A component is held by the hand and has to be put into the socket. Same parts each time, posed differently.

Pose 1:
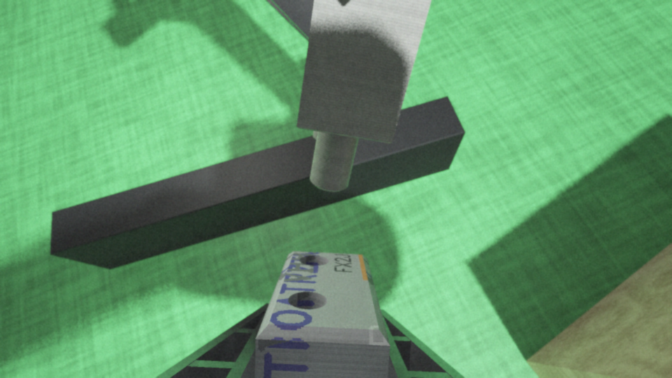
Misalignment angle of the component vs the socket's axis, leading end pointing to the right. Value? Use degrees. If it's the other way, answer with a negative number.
-7
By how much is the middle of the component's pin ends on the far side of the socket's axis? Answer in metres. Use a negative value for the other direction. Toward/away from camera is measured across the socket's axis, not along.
-0.0024
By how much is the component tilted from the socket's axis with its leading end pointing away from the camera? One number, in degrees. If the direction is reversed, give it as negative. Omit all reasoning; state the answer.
+19
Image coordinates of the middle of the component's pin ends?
(327, 158)
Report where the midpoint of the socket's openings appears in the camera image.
(311, 277)
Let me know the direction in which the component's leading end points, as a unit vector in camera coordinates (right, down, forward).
[-0.18, 0.87, 0.46]

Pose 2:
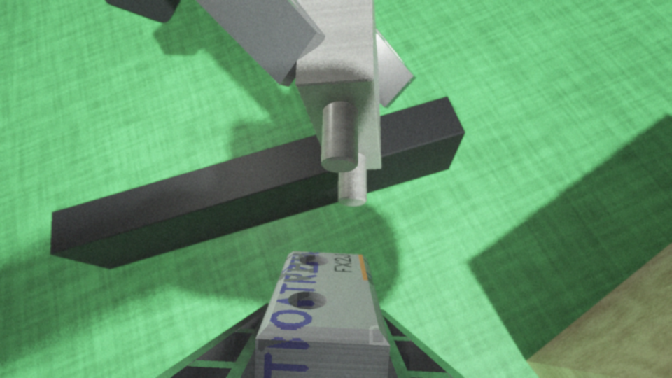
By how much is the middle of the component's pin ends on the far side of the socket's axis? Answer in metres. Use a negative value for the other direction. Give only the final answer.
+0.0003
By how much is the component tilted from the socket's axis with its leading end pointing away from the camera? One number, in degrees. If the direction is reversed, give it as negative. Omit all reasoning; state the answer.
-28
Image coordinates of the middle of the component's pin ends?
(346, 186)
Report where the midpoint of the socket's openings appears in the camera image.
(311, 277)
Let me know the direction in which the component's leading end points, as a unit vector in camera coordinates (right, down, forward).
[-0.02, 0.94, -0.34]

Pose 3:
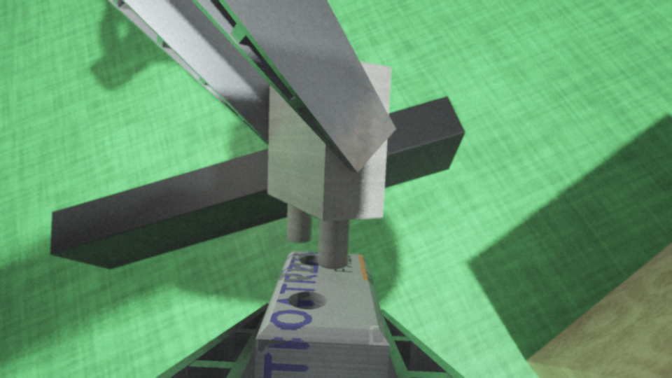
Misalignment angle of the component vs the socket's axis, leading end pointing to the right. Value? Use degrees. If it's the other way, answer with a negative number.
+1
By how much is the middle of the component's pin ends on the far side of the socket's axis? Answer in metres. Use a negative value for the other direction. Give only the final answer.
+0.0158
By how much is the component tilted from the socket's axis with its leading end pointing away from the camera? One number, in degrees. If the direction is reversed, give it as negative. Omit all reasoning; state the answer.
-2
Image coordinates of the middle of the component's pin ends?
(314, 251)
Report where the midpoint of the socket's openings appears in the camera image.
(311, 277)
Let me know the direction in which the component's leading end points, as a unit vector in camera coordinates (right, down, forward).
[-0.04, 0.99, 0.11]

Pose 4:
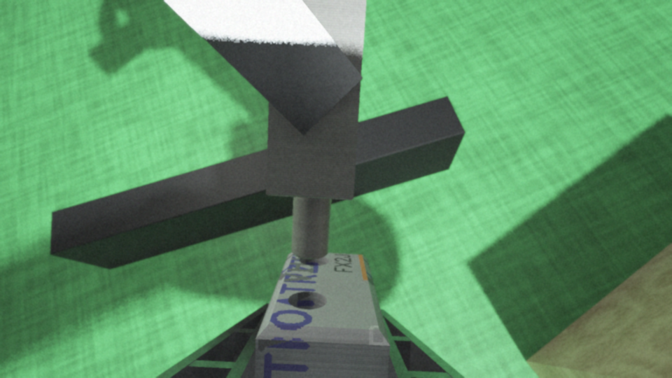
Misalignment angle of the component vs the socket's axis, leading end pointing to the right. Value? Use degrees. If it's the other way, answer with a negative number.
0
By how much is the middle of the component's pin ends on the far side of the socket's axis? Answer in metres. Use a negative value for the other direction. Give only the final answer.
0.0000
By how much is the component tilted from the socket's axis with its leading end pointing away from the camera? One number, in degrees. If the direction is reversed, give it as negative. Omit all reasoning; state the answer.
0
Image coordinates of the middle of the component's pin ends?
(313, 237)
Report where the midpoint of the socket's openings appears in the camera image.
(311, 277)
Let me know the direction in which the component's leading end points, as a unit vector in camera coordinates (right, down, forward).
[-0.06, 0.99, 0.15]

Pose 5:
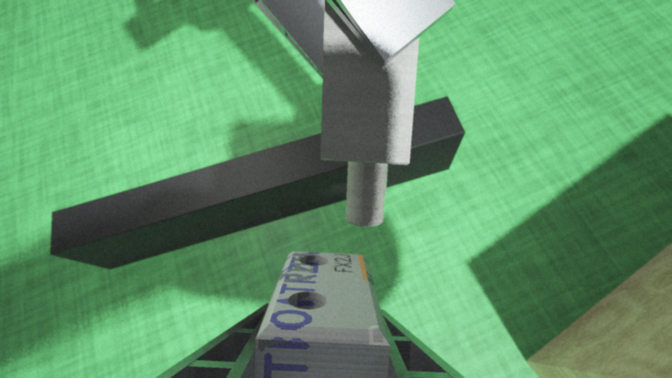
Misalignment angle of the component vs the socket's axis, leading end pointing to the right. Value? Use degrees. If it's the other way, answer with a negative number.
+1
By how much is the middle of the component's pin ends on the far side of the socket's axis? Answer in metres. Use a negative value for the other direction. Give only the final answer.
+0.0007
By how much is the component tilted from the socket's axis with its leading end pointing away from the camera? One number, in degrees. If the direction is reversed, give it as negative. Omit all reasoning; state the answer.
+3
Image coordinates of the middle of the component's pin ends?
(368, 207)
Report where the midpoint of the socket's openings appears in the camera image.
(311, 277)
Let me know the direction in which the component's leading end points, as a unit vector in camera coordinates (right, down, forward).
[-0.04, 0.98, 0.20]
